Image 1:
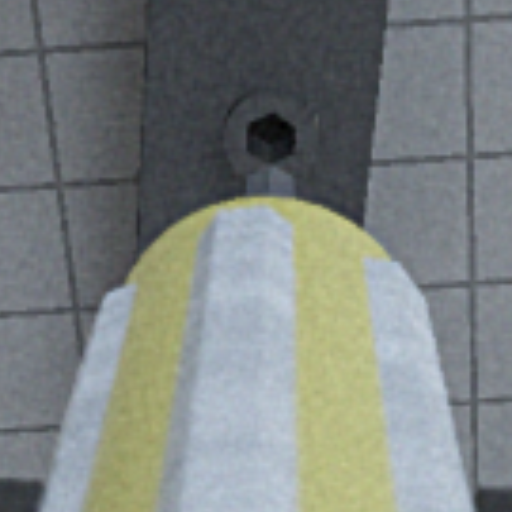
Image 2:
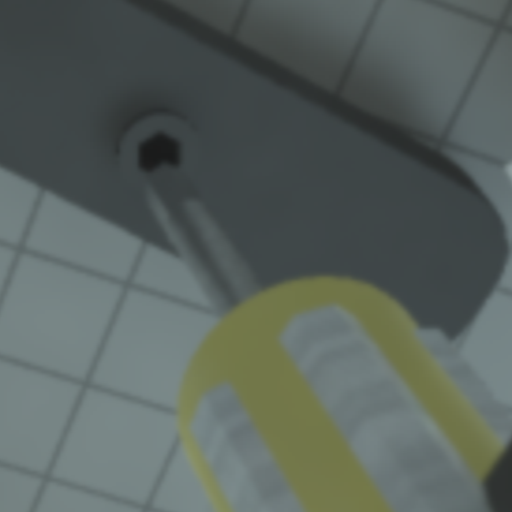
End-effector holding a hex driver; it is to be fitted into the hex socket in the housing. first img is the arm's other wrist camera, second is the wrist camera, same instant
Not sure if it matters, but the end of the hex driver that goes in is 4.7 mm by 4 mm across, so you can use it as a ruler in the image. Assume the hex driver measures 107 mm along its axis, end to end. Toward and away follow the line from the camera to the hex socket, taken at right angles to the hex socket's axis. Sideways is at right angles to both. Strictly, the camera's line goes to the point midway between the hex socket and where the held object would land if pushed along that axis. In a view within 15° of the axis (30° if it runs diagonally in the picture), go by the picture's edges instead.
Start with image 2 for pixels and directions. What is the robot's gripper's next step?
Swing the hex driver's tail end 6° left and 6° toward the camera, pivoting on its tip. Roll it 4° clockwise, as seen from its tail end. Move the hex driver 0.5 mm right and 0.6 mm away from the camera. Then guide it straight in.
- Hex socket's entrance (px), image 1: [270, 139]
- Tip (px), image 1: [270, 190]
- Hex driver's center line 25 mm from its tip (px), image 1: [267, 268]
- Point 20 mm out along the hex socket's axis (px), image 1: [269, 225]
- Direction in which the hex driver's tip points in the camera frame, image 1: [0.02, -0.42, 0.91]
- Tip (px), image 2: [164, 183]
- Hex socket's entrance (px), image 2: [159, 154]
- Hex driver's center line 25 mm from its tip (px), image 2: [232, 289]
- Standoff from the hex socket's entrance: 10.4 mm
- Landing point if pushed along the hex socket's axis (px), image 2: [153, 151]
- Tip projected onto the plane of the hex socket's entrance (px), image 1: [270, 147]
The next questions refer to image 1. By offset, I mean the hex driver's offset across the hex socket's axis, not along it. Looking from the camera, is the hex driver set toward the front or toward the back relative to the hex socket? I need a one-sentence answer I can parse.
It is set toward the back.
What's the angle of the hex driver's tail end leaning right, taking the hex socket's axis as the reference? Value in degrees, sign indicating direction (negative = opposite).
0
